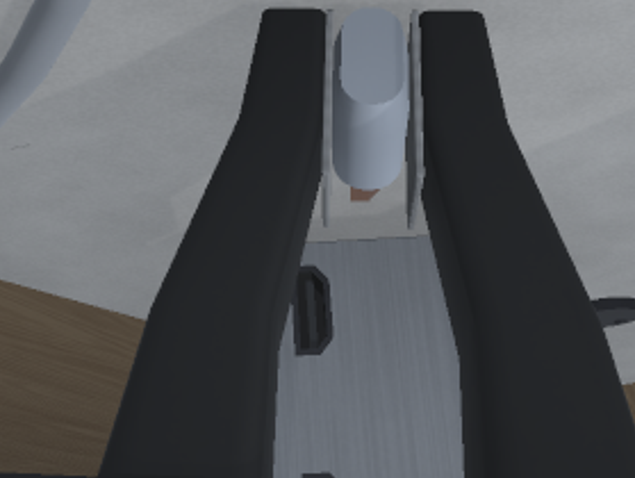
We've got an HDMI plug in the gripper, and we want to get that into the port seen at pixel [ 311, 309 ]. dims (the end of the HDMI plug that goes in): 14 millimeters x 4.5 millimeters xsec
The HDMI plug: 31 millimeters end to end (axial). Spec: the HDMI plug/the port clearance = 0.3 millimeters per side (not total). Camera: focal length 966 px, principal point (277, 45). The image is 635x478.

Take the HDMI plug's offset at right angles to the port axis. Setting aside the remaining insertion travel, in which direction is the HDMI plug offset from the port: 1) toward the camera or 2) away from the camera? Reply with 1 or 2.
2
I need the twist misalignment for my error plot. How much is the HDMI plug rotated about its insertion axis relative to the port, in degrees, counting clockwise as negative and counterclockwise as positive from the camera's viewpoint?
-6°
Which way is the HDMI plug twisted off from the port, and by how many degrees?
Clockwise, 6°
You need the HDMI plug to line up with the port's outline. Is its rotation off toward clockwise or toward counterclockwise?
It's off toward clockwise.
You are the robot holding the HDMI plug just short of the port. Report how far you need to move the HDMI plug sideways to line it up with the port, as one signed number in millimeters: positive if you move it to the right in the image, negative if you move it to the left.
-7.0 mm
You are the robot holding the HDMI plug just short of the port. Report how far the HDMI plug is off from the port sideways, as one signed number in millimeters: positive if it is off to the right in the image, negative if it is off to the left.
+7.0 mm
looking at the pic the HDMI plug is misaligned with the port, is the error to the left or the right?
to the right
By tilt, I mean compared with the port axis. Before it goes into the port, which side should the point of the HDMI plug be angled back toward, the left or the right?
It should be angled back toward the left.
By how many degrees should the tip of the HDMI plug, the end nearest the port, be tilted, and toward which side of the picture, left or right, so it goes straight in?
2° to the left
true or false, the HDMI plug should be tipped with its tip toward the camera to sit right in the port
false
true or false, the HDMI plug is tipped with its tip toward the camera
true
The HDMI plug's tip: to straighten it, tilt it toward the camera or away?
Away, by 2°.
